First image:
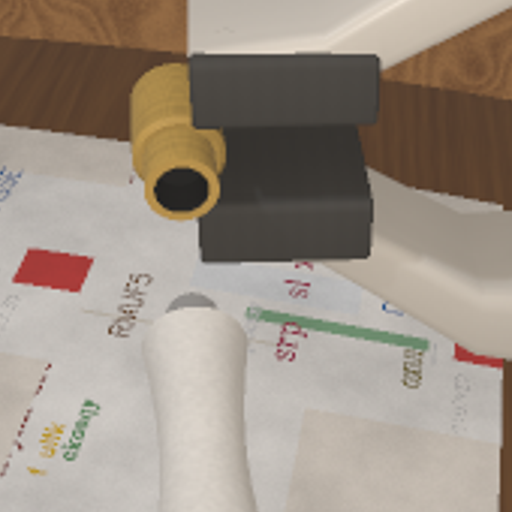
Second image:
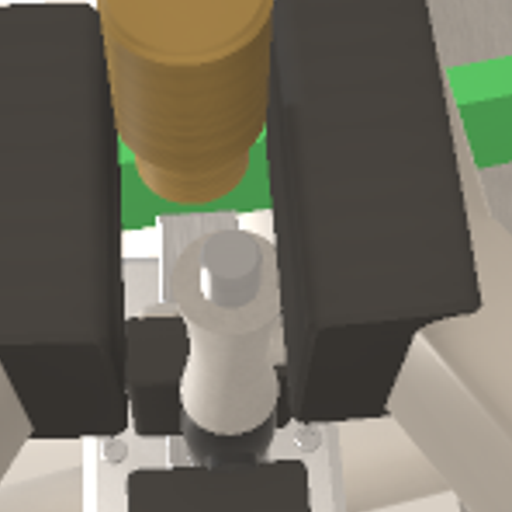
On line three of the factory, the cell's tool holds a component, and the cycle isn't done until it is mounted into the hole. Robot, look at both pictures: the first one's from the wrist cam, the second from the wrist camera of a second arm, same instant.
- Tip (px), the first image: (191, 310)
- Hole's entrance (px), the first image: (181, 190)
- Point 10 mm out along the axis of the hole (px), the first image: (185, 235)
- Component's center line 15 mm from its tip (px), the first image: (198, 399)
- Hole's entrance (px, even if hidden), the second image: (192, 154)
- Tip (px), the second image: (231, 253)
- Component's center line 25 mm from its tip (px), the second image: (230, 346)
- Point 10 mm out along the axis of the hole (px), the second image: (194, 208)
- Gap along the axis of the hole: 20 mm
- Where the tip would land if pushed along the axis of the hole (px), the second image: (231, 151)
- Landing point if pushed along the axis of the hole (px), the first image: (183, 211)
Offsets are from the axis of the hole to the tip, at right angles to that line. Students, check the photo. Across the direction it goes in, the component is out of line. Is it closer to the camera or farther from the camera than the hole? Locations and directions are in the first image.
Farther
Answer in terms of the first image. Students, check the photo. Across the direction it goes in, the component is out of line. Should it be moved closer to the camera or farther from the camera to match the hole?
Closer
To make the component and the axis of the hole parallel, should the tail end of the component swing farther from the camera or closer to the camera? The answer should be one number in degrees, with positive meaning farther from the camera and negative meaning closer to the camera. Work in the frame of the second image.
0
